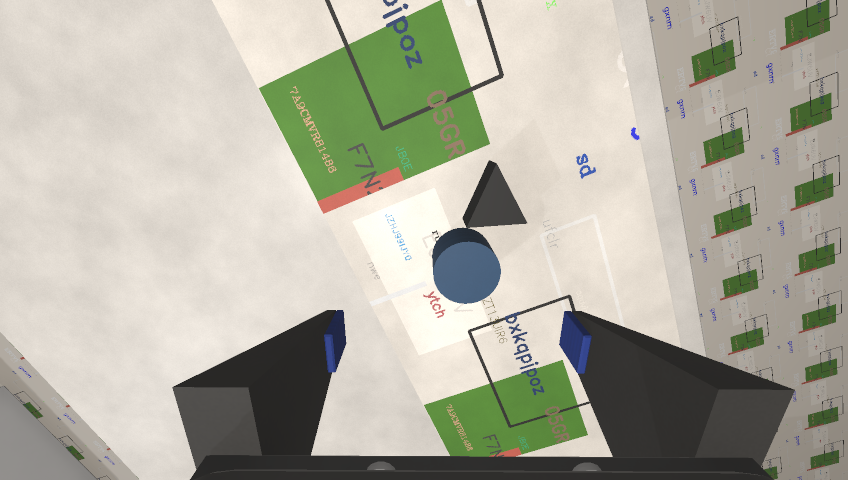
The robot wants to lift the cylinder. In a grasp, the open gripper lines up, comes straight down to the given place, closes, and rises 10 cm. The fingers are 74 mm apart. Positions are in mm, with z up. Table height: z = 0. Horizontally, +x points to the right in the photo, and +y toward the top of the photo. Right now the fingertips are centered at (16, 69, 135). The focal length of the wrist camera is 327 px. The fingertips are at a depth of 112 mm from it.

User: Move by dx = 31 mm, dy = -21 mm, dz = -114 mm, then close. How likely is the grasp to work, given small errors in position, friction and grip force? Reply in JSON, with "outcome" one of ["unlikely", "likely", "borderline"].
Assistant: {"outcome": "likely"}

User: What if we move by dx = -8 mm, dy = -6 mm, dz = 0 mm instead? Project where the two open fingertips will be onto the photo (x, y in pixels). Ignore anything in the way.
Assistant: (322, 340) and (534, 341)

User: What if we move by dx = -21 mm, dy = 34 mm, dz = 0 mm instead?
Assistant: (270, 230) and (508, 231)

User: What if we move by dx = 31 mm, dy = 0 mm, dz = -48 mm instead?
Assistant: (432, 270) and (585, 271)

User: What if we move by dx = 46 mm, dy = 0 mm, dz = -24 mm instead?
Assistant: (469, 293) and (648, 294)

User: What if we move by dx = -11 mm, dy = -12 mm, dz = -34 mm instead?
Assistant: (340, 307) and (503, 308)

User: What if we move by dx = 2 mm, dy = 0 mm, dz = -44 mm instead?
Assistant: (371, 273) and (528, 274)

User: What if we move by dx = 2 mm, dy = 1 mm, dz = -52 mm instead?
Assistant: (373, 265) and (523, 265)

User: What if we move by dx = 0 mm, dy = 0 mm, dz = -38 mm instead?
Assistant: (364, 279) and (527, 280)
